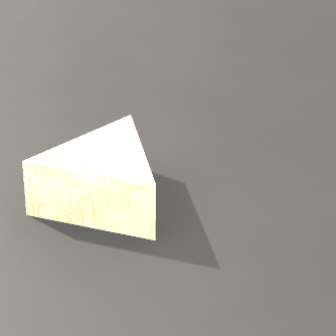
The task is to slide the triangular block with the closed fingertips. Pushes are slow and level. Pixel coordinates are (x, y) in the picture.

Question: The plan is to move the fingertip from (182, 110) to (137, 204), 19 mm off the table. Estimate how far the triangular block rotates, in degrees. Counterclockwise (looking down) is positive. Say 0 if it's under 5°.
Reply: -19
